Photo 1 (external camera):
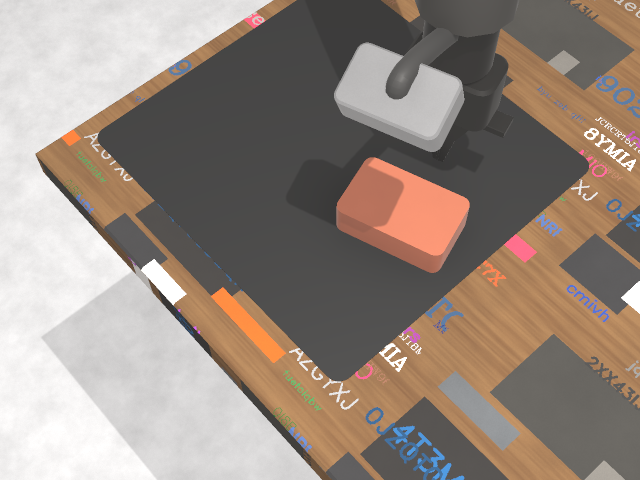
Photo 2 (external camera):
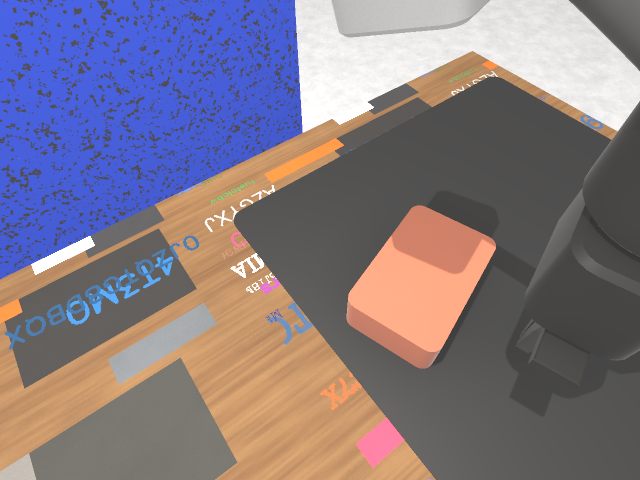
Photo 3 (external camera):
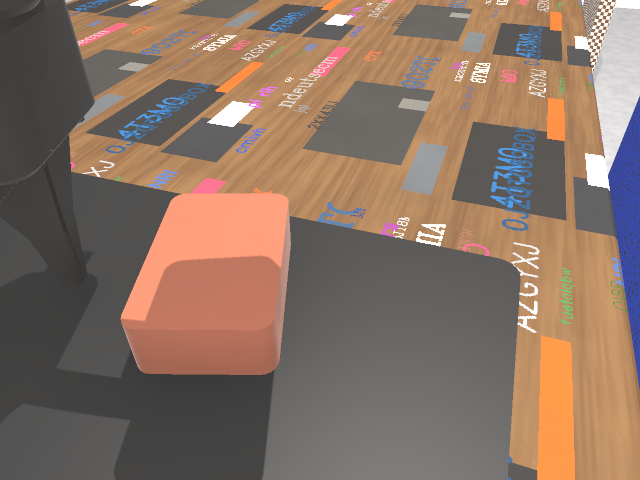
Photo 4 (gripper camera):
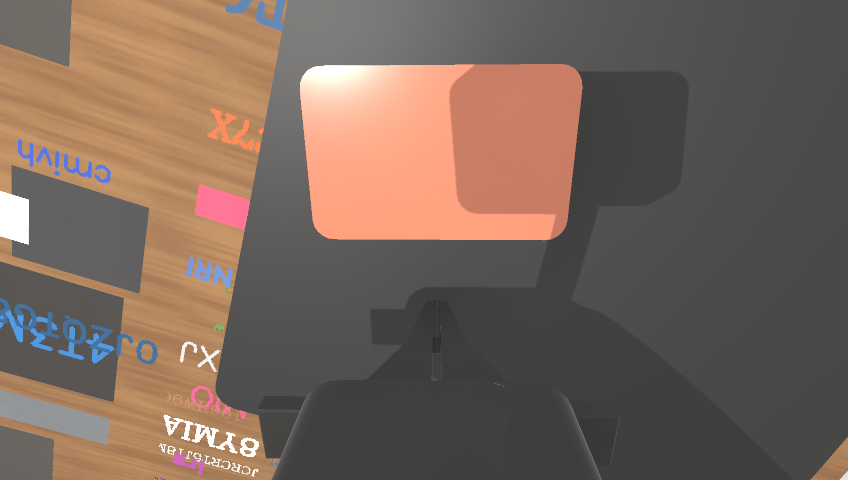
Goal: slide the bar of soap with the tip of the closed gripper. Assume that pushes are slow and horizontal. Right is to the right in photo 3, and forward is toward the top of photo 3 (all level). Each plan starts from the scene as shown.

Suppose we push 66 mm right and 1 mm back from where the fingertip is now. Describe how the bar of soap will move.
It slides along with almost no turn.

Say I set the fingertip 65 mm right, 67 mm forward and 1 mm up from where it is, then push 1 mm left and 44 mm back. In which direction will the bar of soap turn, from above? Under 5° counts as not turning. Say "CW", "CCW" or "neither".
neither

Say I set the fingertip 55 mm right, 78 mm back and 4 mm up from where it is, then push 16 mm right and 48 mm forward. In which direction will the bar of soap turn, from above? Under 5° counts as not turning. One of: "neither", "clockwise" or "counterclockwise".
counterclockwise

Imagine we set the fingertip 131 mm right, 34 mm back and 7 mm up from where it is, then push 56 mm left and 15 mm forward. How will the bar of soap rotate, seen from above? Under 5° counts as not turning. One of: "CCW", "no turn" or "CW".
CW

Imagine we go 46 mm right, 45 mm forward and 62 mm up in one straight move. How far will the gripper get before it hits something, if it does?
All the way

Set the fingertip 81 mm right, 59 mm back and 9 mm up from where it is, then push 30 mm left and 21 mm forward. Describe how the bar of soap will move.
It slides, and turns clockwise by about 15° (seen from above).
